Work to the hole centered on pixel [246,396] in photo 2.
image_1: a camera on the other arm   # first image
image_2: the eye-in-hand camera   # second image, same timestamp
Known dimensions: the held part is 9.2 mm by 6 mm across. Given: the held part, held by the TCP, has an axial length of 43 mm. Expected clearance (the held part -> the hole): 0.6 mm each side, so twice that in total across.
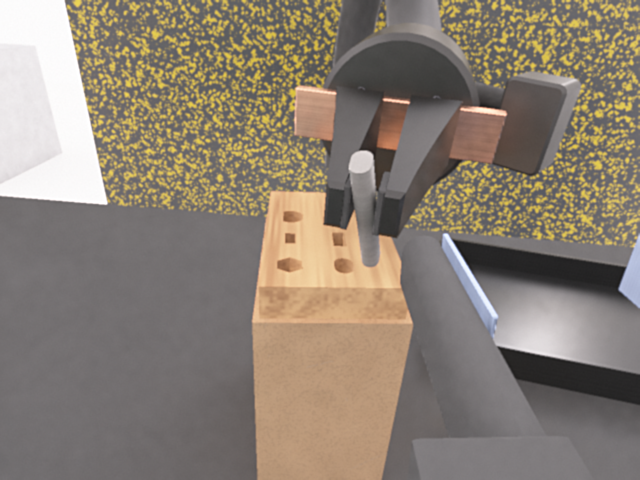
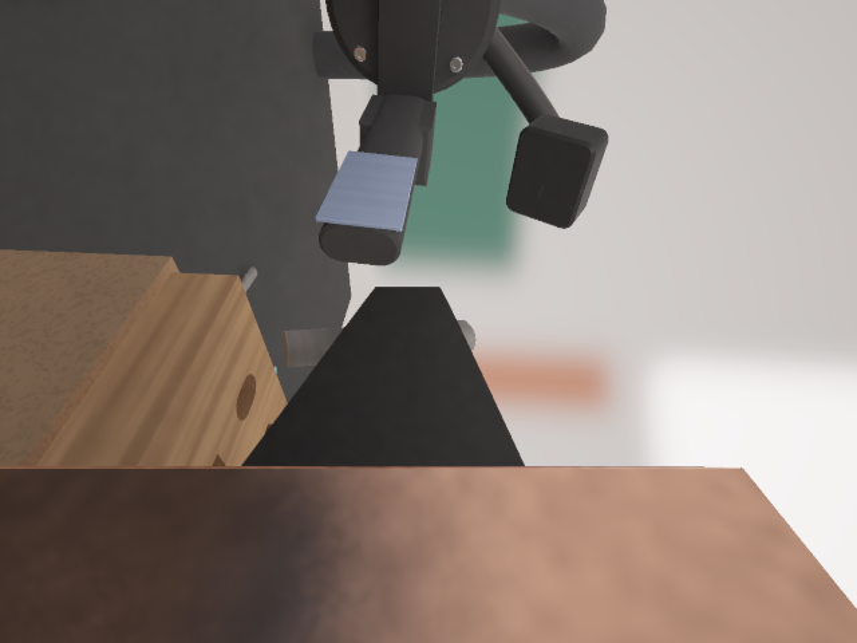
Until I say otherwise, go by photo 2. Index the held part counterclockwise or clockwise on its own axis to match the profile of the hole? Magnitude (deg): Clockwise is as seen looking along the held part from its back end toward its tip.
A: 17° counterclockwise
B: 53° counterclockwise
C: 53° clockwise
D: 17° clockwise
A
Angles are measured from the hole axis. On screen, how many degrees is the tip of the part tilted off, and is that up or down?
9°, down
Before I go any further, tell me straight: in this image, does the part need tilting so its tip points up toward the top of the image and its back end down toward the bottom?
Yes
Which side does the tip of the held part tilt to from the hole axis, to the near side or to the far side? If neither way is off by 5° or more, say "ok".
near side
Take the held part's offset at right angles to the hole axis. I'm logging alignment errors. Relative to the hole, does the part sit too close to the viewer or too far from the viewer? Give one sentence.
It sits too close to the viewer.
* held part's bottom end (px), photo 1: x=371, y=256
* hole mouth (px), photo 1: x=343, y=265
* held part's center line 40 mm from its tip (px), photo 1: x=361, y=170
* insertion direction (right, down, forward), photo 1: [-0.05, 0.87, 0.49]
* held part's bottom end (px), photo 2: x=285, y=348
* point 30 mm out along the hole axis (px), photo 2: x=385, y=404
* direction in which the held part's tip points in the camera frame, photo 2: [-0.93, 0.05, -0.37]
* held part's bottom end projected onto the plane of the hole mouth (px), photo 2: x=247, y=347
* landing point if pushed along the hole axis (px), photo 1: x=368, y=276
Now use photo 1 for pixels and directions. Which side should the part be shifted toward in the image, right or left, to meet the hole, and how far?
Left, 9.4 mm
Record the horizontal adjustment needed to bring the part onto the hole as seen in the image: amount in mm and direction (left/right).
9.4 mm left
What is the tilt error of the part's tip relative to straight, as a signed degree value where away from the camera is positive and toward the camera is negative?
+23°
